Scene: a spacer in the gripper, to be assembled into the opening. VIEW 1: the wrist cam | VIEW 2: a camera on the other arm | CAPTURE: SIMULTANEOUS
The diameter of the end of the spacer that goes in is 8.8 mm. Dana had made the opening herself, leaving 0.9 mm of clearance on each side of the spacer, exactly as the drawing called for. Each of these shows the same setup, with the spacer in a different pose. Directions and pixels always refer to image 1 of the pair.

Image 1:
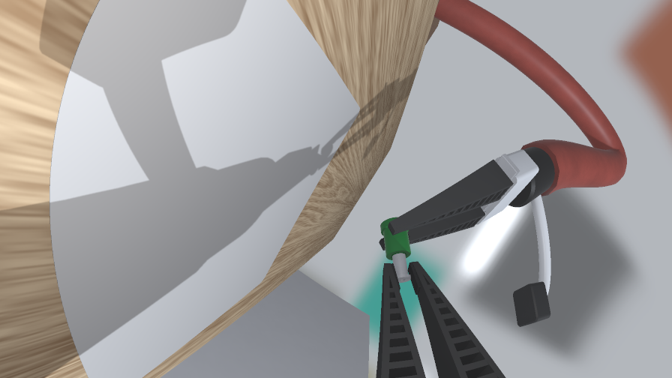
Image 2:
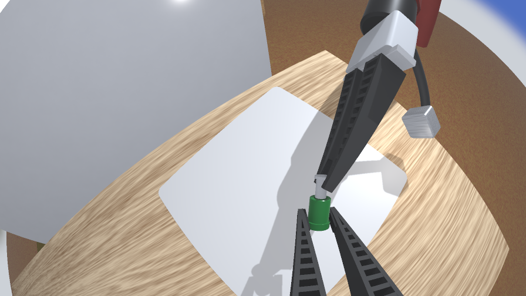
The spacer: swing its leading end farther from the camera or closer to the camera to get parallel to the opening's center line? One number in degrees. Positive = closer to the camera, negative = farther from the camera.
0
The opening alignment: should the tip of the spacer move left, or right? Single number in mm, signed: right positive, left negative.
0.0
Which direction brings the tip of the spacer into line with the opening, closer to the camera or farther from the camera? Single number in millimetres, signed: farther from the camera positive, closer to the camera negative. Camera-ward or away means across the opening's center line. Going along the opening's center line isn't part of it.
0.0

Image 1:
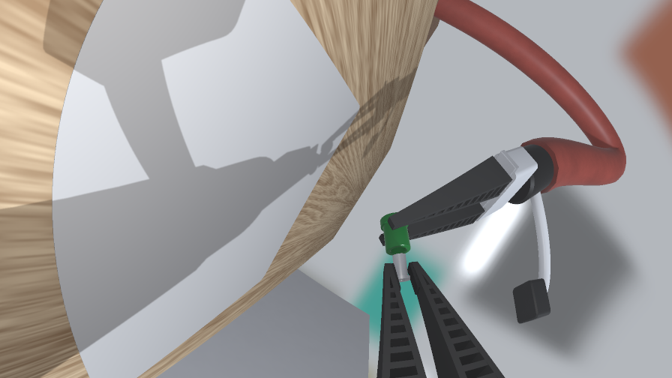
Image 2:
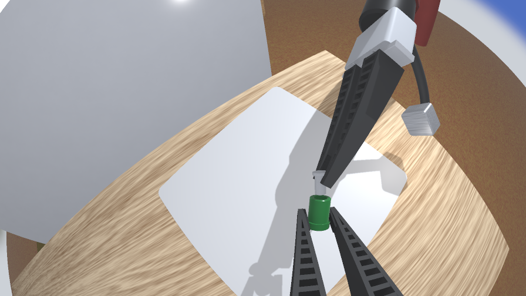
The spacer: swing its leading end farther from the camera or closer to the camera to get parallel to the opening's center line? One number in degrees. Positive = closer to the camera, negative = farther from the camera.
-6
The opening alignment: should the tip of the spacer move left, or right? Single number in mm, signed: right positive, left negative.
0.1
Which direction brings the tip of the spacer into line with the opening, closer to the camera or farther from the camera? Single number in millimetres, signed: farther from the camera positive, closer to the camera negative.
-0.2
